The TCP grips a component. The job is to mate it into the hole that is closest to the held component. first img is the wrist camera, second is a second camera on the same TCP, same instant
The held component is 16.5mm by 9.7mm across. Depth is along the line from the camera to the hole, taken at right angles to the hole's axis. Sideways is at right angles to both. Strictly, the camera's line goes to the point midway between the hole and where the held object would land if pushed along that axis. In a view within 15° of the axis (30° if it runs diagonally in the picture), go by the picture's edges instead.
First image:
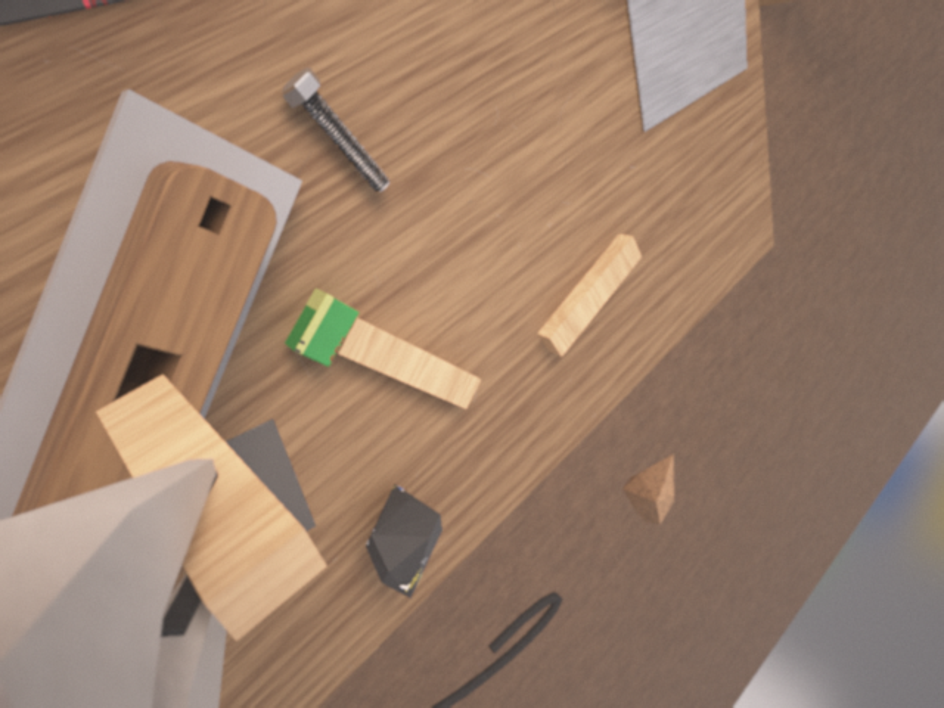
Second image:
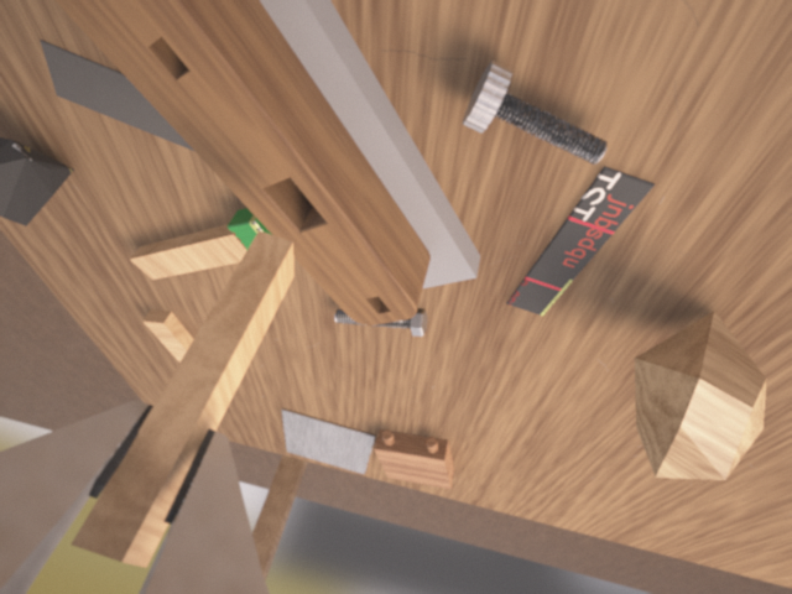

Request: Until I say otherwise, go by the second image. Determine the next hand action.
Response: Tilt the component's rear end 4.1° closer to the camera, pivoting on its leading end. Roll it 42.0° counterclockwise, as seen from its rear end. Move the component 2 mm left and 5 mm farther from the camera. Then slide it straight in.
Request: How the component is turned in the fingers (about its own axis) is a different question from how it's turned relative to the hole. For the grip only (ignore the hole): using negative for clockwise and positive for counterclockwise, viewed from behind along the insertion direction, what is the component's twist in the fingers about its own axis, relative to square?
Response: 16.7°
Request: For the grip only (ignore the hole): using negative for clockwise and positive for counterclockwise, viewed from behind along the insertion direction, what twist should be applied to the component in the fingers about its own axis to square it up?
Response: -16.7°
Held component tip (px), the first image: [141, 407]
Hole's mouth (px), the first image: [147, 380]
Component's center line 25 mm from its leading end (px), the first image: [170, 447]
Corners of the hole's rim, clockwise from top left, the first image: [137, 344], [181, 356], [157, 414], [112, 406]
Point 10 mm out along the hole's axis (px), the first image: [154, 392]
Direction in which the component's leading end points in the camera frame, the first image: [-0.66, -0.28, 0.70]
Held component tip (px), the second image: [277, 254]
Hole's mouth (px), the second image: [294, 206]
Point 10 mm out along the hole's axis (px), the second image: [282, 227]
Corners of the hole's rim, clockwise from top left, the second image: [262, 189], [289, 178], [326, 223], [299, 231]
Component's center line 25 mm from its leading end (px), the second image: [237, 327]
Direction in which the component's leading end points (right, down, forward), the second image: [0.27, -0.79, 0.55]
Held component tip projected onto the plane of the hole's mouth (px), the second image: [306, 201]
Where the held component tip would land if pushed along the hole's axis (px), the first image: [126, 377]
